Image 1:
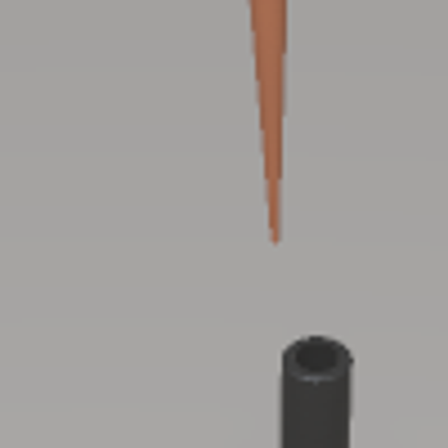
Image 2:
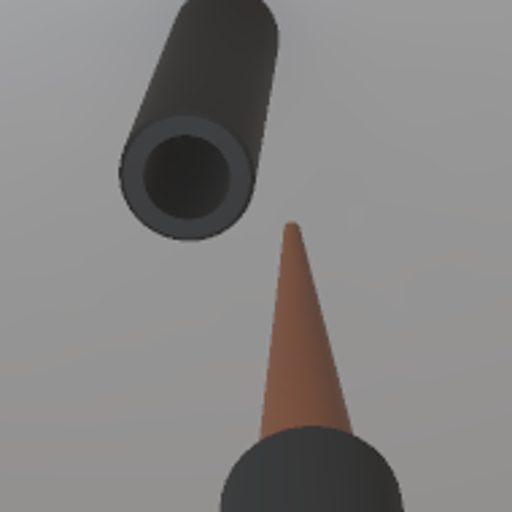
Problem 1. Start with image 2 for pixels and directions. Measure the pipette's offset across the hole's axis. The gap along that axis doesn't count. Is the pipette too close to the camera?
Yes.
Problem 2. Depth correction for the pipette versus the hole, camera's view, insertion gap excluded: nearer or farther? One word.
farther
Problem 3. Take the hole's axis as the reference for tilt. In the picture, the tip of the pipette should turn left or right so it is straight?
right
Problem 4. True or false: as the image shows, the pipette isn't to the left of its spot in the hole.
True
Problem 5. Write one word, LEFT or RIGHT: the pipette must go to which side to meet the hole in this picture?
LEFT
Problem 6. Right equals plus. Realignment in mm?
-8.7 mm
